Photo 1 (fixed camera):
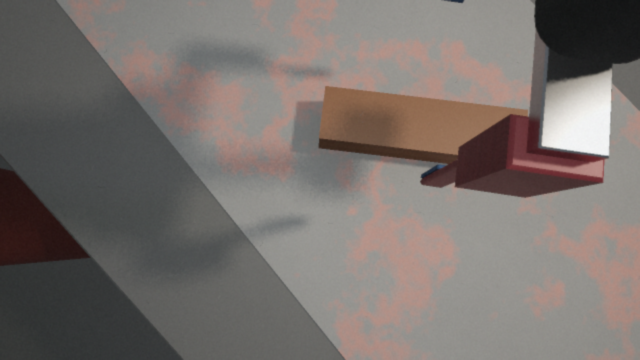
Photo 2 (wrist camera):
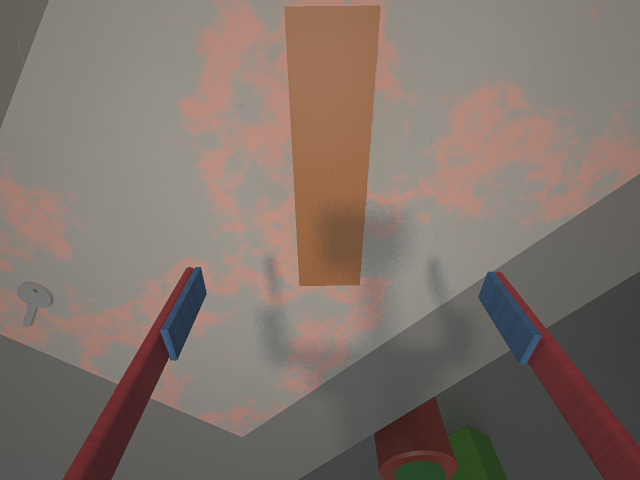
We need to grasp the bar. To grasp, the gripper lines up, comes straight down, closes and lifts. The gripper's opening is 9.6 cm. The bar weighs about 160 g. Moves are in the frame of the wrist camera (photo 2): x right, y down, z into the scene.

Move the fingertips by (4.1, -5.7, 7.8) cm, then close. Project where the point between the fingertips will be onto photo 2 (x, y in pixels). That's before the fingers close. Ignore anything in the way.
(403, 168)

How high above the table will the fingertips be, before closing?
0.8 cm

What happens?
A finger hits the bar on the way in.

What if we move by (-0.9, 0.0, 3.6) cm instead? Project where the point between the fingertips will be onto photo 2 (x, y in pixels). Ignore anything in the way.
(319, 271)

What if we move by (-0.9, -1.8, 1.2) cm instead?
(317, 230)
